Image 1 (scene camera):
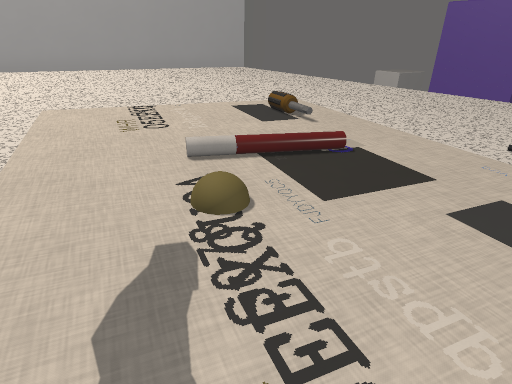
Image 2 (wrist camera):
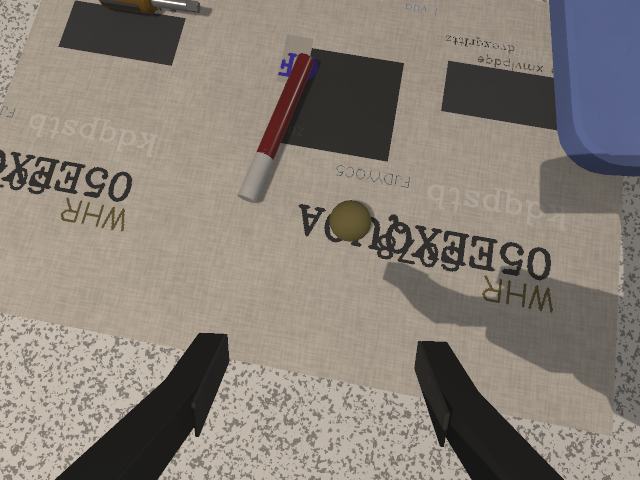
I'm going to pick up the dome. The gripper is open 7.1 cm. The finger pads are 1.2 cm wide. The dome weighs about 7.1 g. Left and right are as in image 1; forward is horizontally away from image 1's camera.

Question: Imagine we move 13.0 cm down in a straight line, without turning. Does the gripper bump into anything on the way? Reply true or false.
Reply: false
